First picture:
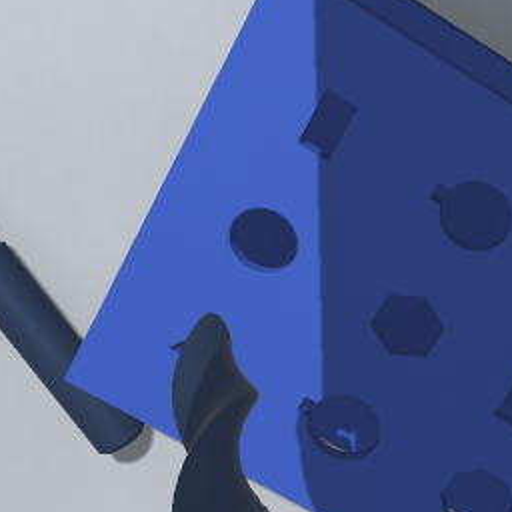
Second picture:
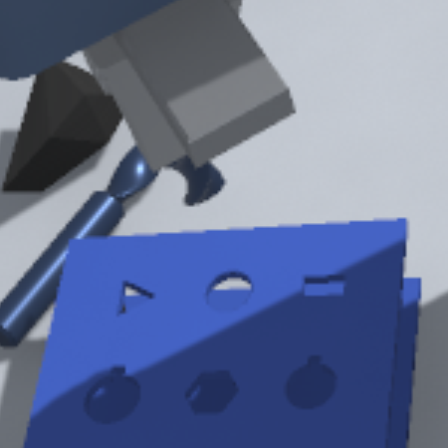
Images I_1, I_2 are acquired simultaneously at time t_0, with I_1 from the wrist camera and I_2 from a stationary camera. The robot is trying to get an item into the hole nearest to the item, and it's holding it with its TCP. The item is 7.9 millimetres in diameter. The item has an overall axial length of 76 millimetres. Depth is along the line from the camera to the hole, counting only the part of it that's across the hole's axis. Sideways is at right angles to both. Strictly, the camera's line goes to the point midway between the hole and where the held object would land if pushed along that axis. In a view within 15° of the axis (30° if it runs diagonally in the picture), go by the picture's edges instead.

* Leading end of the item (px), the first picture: x=213, y=346
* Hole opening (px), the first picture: x=263, y=242
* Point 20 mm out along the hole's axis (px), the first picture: x=213, y=297
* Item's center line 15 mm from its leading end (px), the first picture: x=217, y=426
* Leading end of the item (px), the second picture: x=204, y=191
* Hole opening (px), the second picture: x=227, y=291
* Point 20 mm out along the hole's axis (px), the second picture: x=207, y=226
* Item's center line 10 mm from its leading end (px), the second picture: x=194, y=173
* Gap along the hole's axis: 35.0 mm
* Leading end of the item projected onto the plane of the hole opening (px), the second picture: x=240, y=307
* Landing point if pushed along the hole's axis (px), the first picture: x=299, y=239
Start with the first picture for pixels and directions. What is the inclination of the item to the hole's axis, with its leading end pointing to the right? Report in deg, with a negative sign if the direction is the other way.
-17.5
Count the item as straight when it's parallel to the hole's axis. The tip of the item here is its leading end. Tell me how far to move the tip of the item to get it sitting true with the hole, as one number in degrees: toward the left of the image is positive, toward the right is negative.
-17.5°
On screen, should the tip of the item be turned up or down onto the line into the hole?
down
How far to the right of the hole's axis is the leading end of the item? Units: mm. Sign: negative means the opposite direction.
4.7
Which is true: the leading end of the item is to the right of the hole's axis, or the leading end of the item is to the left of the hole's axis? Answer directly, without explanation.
Right
